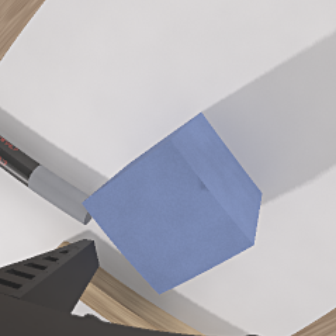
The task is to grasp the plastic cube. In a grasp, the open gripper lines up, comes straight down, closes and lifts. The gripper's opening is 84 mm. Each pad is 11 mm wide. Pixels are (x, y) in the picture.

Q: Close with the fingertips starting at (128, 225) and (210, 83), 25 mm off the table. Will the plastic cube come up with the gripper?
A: Yes
